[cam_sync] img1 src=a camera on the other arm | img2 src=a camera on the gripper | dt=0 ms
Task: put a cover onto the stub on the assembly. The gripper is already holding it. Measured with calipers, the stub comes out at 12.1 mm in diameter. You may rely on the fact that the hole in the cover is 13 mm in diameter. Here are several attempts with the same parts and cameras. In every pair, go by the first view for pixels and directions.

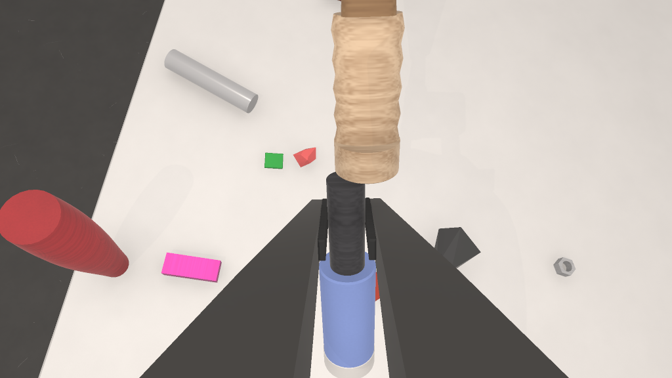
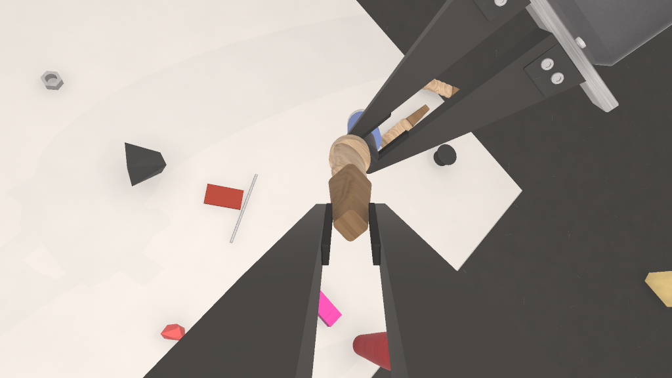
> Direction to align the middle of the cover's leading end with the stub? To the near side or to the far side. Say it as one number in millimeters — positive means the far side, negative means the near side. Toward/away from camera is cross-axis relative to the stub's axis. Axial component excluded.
-5.8
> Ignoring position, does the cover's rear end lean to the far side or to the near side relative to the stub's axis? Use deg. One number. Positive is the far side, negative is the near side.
-0.1
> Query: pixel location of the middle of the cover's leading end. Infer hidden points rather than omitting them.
(366, 168)
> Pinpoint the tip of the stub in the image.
(345, 179)

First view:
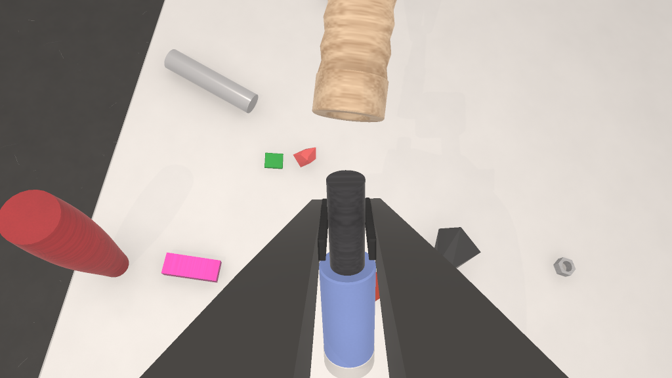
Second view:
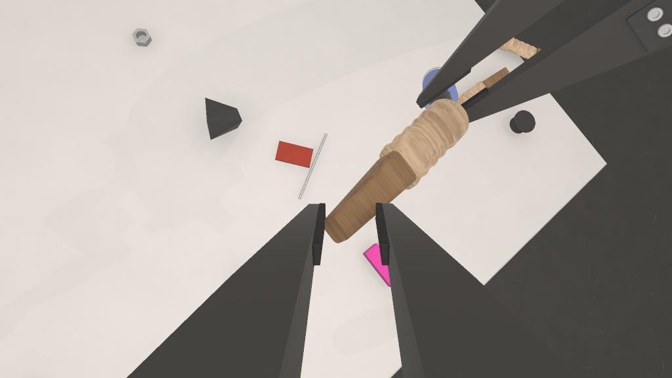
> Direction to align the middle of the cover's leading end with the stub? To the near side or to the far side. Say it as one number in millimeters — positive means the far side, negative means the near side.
2.5
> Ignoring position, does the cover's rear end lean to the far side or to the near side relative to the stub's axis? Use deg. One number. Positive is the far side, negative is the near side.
28.1
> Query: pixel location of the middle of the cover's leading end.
(348, 116)
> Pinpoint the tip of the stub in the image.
(345, 179)
